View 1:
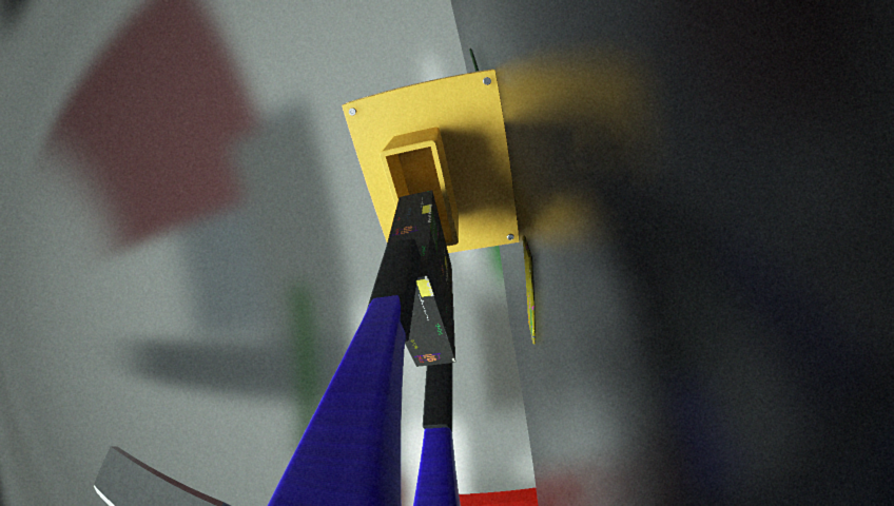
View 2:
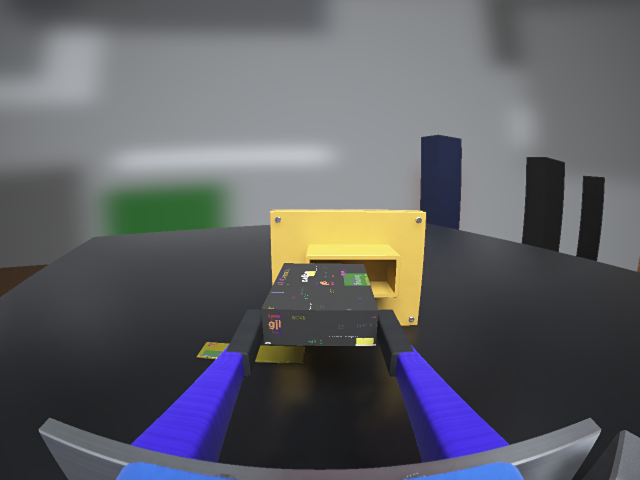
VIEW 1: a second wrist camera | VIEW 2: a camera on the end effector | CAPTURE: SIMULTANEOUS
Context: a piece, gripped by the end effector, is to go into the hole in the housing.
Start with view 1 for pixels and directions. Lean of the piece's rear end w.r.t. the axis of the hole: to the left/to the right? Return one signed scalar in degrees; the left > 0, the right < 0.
-3

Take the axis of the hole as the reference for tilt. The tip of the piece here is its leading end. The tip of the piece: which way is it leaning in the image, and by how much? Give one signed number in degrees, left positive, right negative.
3°

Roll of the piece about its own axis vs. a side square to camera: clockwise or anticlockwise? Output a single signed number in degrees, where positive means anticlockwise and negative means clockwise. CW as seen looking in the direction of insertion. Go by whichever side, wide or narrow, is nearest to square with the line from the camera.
17

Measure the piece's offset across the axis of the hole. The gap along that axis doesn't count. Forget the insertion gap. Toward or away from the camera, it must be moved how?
Toward the camera

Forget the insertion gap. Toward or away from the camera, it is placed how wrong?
Too far away from the camera
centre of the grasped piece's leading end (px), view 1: (427, 233)
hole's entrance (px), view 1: (421, 200)
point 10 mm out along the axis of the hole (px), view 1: (418, 209)
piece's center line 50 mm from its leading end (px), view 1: (422, 300)
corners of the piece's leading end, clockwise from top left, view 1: (399, 197), (432, 190), (451, 266), (422, 271)
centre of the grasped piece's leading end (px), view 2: (323, 277)
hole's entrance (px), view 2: (353, 277)
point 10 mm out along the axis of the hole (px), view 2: (354, 282)
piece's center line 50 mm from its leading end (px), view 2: (320, 313)
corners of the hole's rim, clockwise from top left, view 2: (309, 259), (396, 259), (394, 293), (309, 294)
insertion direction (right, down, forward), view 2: [0.00, -0.18, 0.98]
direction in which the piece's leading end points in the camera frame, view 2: [0.04, -0.22, 0.97]
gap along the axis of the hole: 2.2 mm
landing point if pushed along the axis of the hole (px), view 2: (323, 275)
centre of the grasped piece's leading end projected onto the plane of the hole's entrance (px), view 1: (427, 231)

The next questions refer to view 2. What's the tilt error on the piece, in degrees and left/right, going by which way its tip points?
2° right

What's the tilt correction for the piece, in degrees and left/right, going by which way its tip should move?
2° left
